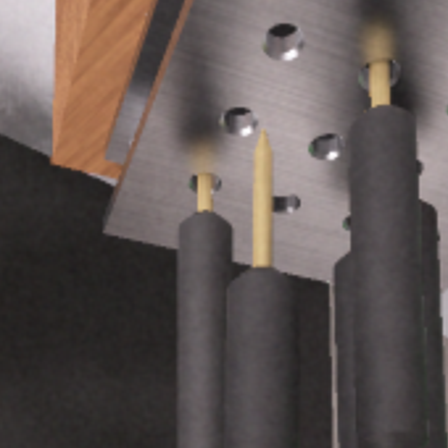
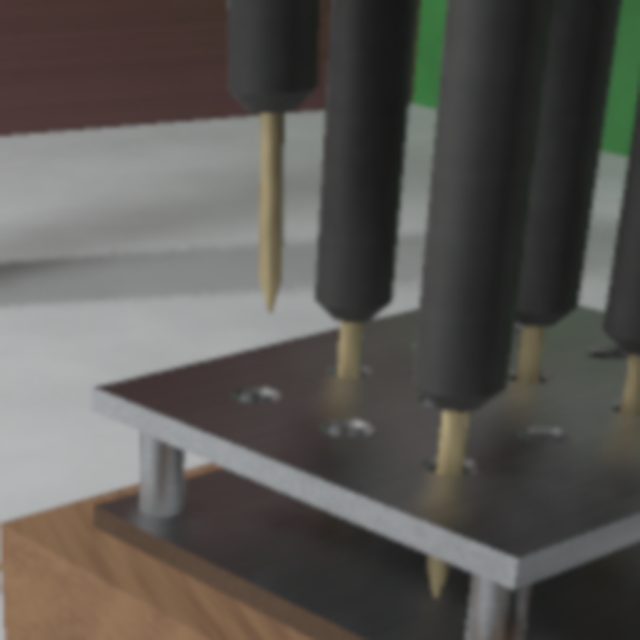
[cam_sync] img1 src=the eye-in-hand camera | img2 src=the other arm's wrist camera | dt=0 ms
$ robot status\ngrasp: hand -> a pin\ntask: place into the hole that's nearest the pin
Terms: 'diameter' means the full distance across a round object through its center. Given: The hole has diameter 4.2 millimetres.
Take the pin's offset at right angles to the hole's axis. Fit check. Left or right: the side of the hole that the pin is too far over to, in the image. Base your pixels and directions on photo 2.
Right
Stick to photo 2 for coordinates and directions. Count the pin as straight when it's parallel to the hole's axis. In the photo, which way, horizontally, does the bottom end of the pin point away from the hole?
Right
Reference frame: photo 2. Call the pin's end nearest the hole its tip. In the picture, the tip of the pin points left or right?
right
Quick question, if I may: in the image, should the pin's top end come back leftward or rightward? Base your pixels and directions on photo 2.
It should come back 2.0° rightward.
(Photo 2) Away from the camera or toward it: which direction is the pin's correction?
Away from the camera.
